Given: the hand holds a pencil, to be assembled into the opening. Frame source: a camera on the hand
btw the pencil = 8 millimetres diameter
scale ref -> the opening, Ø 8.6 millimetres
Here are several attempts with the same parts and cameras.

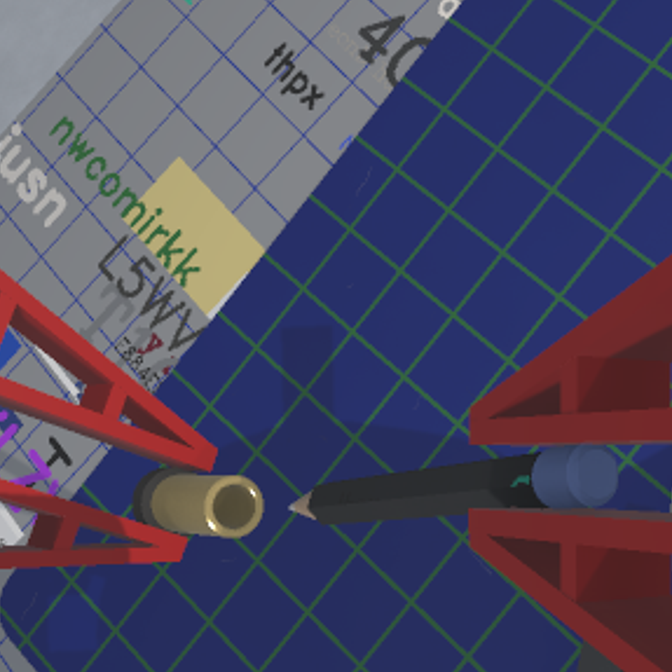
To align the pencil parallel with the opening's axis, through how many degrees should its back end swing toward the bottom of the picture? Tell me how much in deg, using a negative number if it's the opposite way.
4
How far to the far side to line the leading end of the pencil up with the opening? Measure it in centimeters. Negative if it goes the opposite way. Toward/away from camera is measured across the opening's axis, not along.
-0.35
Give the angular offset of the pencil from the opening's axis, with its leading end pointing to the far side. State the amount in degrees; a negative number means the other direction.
5
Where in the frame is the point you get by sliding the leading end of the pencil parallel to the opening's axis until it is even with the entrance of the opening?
[252, 505]

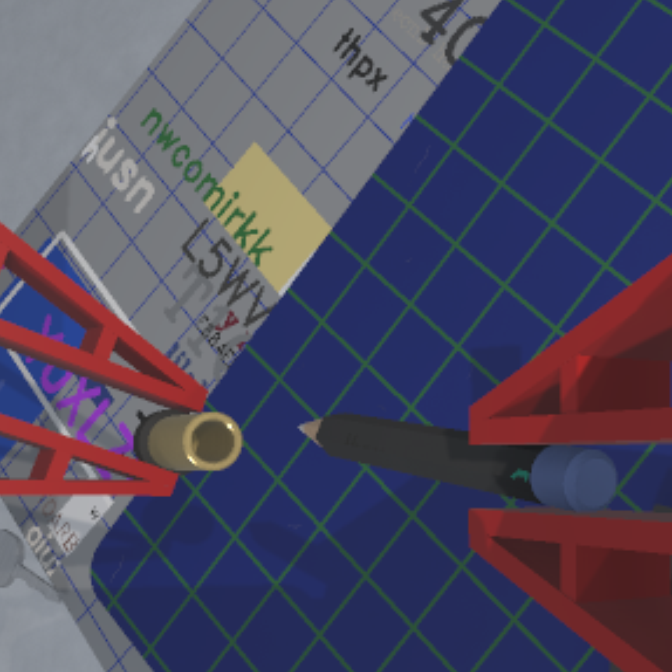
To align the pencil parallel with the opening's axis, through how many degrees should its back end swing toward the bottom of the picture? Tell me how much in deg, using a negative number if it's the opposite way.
-6
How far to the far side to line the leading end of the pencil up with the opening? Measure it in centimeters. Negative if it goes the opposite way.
-0.72
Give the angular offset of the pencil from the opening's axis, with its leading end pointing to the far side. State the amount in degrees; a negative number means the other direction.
0
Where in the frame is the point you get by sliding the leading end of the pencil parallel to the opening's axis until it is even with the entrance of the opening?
[248, 430]

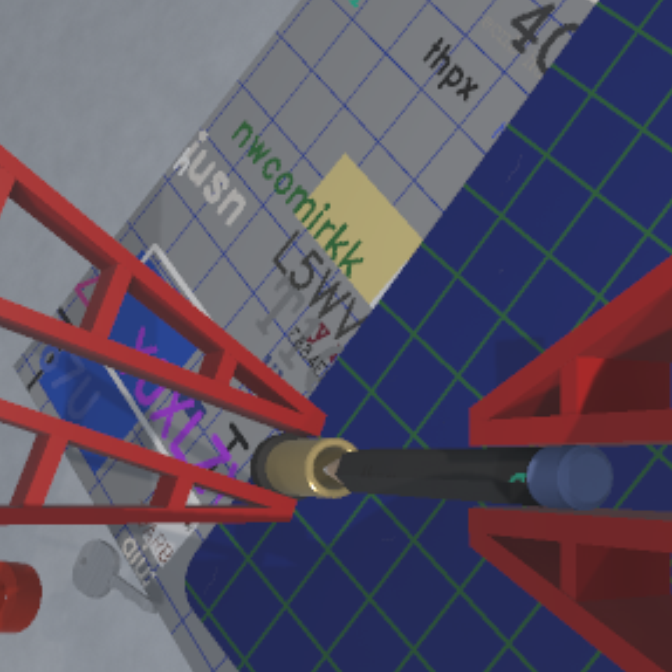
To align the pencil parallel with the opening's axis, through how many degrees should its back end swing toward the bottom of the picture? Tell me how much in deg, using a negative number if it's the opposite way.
0
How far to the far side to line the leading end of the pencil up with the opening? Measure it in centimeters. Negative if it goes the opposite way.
0.58
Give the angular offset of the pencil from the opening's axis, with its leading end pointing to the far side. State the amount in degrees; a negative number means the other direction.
0
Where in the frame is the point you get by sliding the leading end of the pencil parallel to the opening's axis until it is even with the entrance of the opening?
[306, 469]

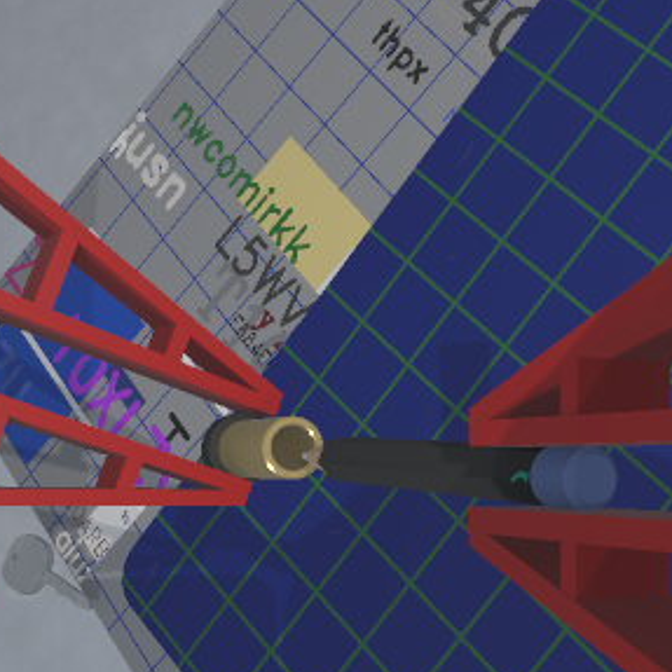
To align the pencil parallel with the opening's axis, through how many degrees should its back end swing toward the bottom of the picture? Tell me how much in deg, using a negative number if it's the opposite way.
-2
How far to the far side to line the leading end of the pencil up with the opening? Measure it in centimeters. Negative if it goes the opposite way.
0.00
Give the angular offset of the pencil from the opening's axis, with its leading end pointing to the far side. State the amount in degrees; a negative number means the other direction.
0
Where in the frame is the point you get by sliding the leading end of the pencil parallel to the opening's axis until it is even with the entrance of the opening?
[294, 455]

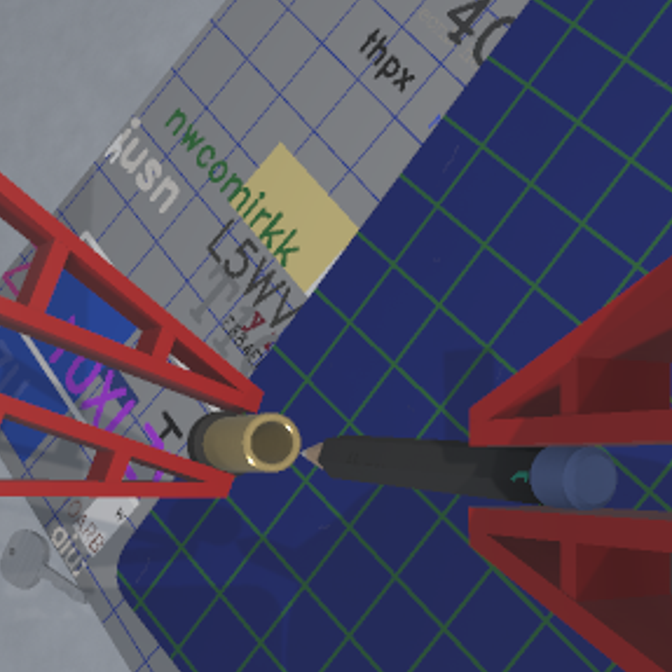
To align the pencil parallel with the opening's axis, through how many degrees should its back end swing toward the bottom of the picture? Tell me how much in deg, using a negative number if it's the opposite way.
-2
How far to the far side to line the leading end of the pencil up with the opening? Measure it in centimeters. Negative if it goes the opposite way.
0.20
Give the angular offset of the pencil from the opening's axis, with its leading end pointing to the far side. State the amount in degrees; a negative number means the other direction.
0
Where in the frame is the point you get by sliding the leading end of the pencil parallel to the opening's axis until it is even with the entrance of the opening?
[263, 453]
